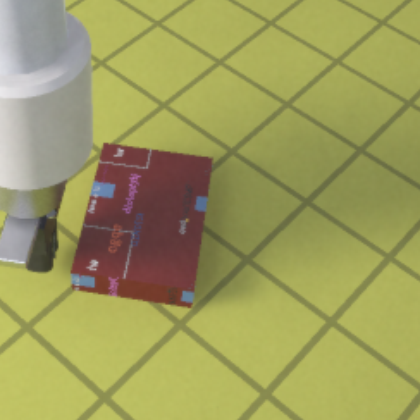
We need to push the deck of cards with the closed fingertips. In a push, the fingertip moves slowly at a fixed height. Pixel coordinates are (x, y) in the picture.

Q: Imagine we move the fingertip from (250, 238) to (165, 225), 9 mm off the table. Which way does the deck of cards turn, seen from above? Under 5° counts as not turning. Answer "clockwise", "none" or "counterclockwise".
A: none
